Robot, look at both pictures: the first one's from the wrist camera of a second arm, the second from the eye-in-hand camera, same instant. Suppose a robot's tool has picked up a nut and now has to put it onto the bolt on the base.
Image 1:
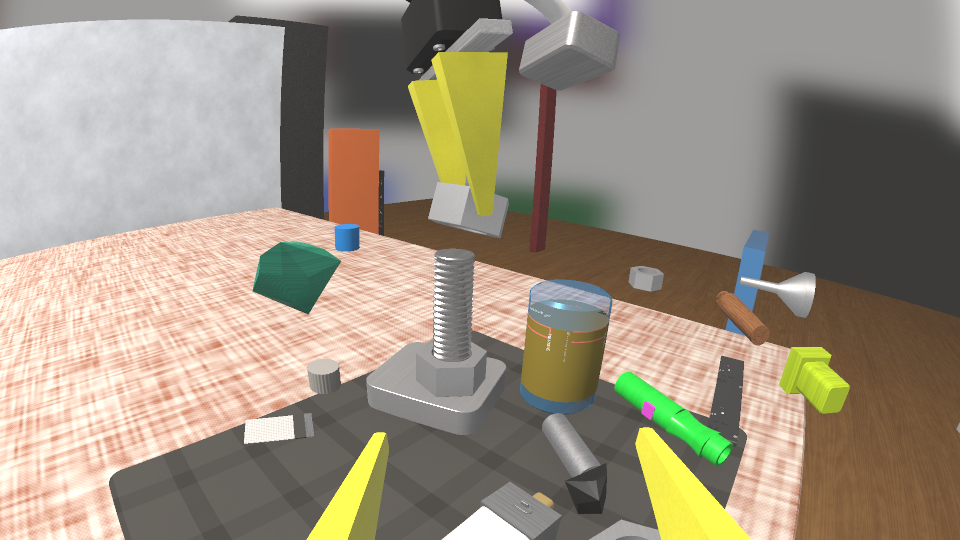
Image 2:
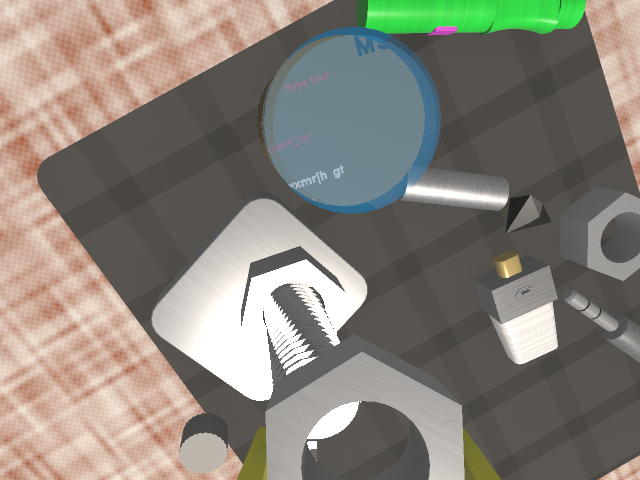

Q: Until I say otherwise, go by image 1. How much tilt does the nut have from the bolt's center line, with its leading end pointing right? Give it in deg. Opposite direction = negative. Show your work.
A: Leading end at (465, 229)
10 mm back along its center line: (470, 207)
If it were straight, that would be at (466, 207)
The difference has a component of 4.5 px right
At about 2.2 px/mm, that's 4.5 / 2.2 = 2.0 mm
Its back end leans asin(2.0 / 10) = 12° that way, so its leading end points left
Answer: -12
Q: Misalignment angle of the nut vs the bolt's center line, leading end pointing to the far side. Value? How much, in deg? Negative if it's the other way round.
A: -14
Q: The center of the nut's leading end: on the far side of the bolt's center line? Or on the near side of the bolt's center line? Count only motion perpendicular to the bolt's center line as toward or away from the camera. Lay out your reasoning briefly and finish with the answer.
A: Image 1: leading end at (465, 229), bolt at (454, 253)
Image 2: leading end at (357, 427), bolt at (319, 404)
Let g be the gap along the axis, d the offset away from image 1's camera, and s the offset to the right in image 1
s ≈ 4.5 mm
In image 1 it looks 11.3 mm out along the axis: 0.97 g + 0.26 d = 11.3
In image 2 it looks 6.0 mm across the axis (right is positive): -0.83 d + 0.55 s = 6.0
Solving: g = 12.8 mm, d = -4.2 mm
Answer: Near side
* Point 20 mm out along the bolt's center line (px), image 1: (456, 211)
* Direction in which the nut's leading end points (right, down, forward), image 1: [-0.24, 0.97, 0.04]
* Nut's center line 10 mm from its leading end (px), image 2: (361, 448)
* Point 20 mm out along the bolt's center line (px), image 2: (336, 467)
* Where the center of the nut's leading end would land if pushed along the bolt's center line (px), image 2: (343, 391)
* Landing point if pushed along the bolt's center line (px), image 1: (464, 256)
